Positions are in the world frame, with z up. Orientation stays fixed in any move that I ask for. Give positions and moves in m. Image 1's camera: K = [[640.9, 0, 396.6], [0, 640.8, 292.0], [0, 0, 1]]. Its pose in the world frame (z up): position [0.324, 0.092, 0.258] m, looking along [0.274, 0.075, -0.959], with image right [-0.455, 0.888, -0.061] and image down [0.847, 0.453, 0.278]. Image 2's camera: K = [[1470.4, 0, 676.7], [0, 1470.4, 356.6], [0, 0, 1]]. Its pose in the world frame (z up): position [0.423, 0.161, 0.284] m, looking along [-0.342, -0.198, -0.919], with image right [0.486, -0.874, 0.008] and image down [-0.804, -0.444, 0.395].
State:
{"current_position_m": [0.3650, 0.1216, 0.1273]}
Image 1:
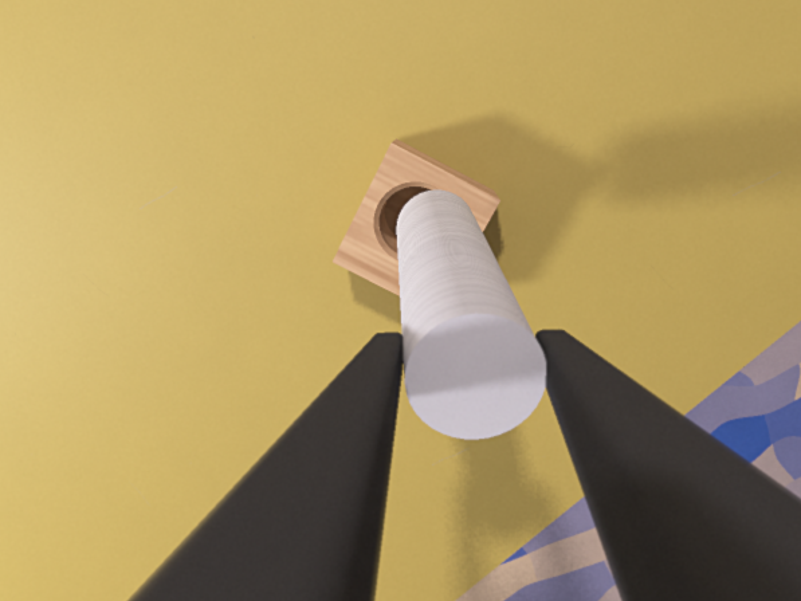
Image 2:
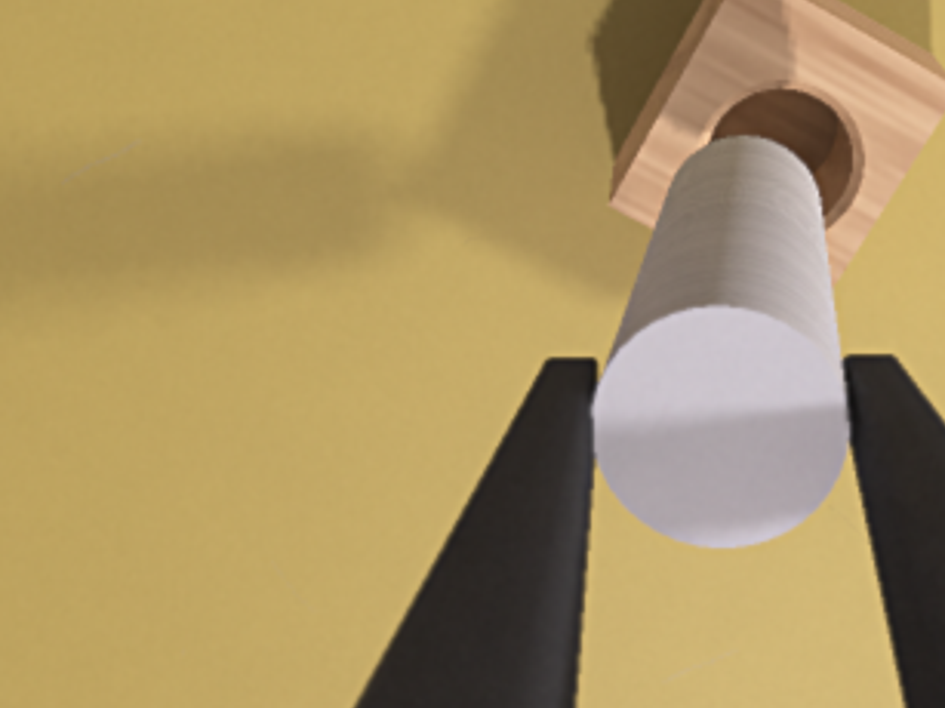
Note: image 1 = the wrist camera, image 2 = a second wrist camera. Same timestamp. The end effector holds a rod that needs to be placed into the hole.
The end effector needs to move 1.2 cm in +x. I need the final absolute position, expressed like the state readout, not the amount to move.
[0.3770, 0.1216, 0.1273]
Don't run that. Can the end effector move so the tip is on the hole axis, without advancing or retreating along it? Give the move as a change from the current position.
[0.0059, -0.0061, 0.0000]
